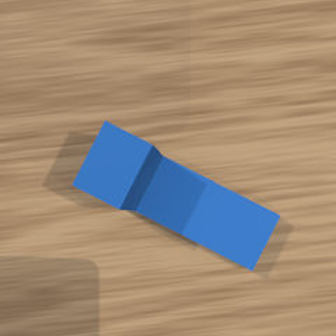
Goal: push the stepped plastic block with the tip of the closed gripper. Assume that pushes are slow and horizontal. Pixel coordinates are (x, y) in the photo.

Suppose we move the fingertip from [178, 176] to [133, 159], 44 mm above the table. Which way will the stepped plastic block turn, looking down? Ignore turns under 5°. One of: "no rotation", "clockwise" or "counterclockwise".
counterclockwise
